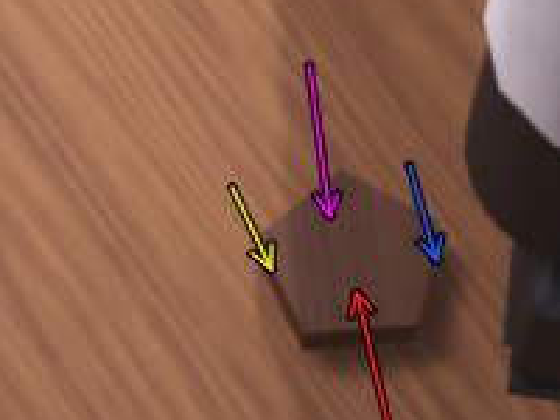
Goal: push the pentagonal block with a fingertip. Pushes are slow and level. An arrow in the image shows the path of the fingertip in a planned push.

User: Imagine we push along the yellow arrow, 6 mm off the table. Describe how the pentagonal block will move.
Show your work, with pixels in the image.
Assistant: The push goes from (231, 186) to (271, 268).
In the image, it goes mostly down.
The center of mass is at (350, 265).
The push's line passes left of the center of mass.
Pushing down, left of the center of mass, turns it counterclockwise.
Answer: It slides, and turns counterclockwise by about 25° (seen from above).
